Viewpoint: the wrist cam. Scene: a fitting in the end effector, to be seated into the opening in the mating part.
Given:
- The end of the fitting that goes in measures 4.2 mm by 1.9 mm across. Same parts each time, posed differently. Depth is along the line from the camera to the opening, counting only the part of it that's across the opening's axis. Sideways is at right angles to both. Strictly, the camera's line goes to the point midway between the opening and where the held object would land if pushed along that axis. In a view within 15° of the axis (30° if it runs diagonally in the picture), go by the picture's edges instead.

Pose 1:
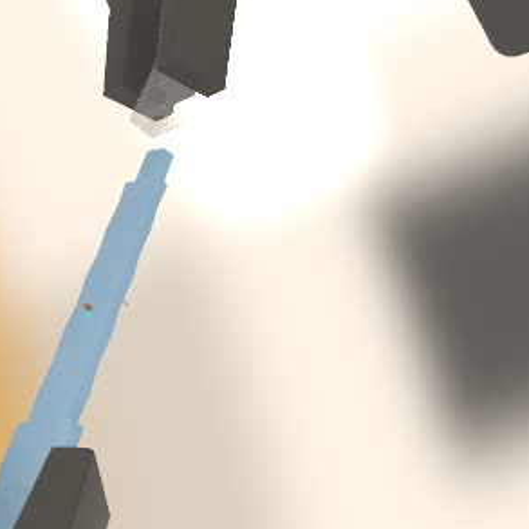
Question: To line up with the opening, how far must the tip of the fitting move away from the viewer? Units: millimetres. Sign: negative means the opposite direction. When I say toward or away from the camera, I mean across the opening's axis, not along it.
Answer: 8.2

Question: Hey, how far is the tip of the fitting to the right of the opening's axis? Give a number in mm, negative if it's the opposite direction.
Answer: 2.0

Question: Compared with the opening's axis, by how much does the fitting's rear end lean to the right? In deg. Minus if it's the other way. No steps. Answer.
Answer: 0.0

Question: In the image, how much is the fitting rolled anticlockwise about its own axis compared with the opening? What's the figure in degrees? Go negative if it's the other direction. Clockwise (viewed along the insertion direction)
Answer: -14.4

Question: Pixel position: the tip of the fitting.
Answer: (158, 153)

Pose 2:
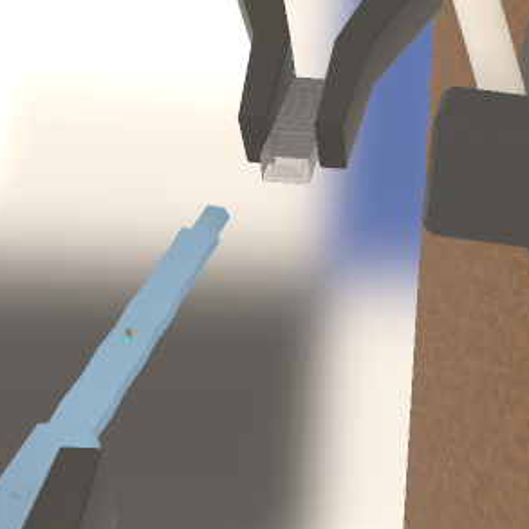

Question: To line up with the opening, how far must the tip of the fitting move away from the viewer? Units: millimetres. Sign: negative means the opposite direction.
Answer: -8.0

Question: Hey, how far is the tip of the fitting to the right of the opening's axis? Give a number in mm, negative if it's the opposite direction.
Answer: -7.1

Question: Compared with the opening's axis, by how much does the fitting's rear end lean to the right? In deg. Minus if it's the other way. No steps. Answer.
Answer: -6.3

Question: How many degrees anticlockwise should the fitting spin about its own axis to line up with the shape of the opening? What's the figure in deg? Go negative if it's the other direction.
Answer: -0.8

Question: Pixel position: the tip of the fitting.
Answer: (216, 210)

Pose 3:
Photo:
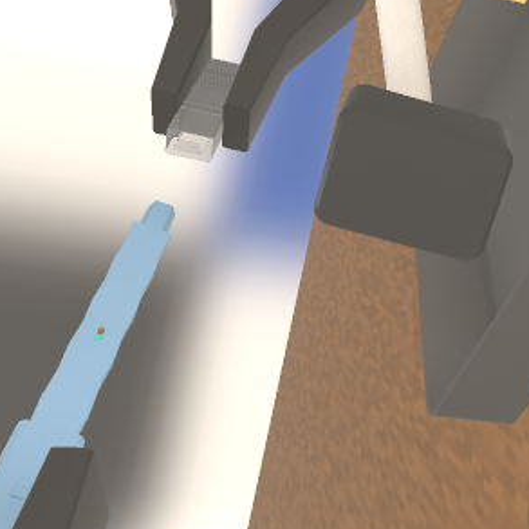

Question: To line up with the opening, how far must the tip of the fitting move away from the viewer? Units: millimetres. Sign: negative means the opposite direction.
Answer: -3.2

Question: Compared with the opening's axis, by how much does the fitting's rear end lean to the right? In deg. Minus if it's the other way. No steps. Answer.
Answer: 1.4

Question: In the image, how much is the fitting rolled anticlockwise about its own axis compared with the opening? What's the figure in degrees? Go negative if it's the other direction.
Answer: -11.0

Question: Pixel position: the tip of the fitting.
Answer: (163, 207)
